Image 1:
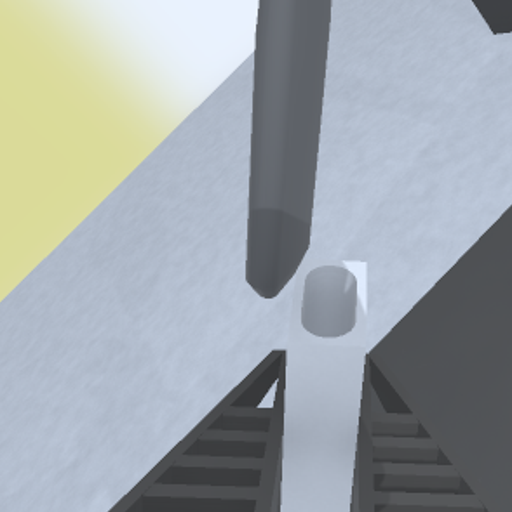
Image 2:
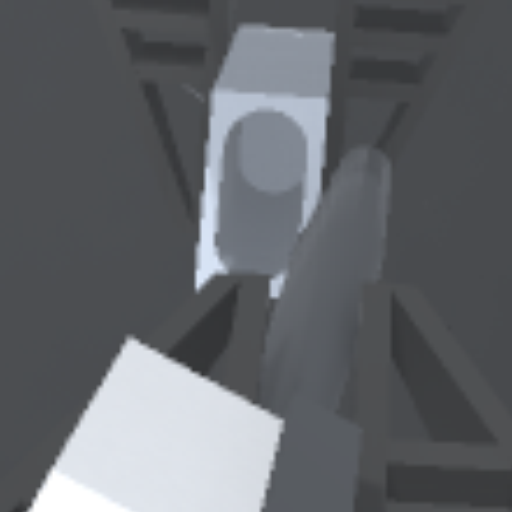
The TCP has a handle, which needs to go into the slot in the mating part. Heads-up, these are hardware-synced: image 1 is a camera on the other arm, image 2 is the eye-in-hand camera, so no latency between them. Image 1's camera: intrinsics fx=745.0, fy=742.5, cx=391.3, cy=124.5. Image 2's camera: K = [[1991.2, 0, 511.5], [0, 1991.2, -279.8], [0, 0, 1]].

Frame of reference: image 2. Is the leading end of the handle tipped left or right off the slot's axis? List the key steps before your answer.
Leading end at (344, 206)
50 mm back along its center line: (313, 345)
If it were straight, that would be at (335, 387)
The difference has a component of 22.1 px left
At about 14.7 px/mm, that's 22.1 / 14.7 = 1.5 mm
Its tail end leans asin(1.5 / 50) = 2° that way, so its leading end points right
Final answer: right

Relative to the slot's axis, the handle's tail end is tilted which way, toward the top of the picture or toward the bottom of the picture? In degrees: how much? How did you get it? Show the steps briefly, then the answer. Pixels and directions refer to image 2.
Leading end at (344, 206)
50 mm back along its center line: (313, 345)
If it were straight, that would be at (335, 387)
The difference has a component of 42.5 px toward the top of the picture
At about 14.61 px/mm, that's 42.5 / 14.61 = 2.9 mm
Its tail end leans asin(2.9 / 50) = 3° that way, so its leading end points toward the bottom of the picture
Final answer: up, 3 degrees

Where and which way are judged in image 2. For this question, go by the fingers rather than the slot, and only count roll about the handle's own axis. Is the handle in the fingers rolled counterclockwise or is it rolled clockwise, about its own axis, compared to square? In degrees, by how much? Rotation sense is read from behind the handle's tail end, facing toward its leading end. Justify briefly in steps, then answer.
Across its leading end, its midline runs from (330, 198) to (358, 213)
Square in the fingers, that would run from (328, 204) to (360, 207)
So it's rolled about 24° clockwise
Final answer: clockwise, 24 degrees

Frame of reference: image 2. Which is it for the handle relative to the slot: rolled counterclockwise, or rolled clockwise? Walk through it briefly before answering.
Across its leading end, its midline runs from (330, 198) to (358, 213)
Matched to the slot, that would run from (328, 204) to (360, 207)
So it's rolled about 24° clockwise
Final answer: clockwise
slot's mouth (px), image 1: (329, 299)
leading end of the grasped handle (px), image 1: (277, 281)
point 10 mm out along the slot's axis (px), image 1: (333, 244)
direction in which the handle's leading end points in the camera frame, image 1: [-0.13, 0.86, 0.49]
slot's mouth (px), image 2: (261, 195)
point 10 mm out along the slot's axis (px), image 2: (255, 222)
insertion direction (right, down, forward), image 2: [-0.07, -0.01, 1.00]
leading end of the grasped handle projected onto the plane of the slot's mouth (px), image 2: (344, 197)
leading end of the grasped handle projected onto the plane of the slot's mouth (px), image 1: (276, 298)
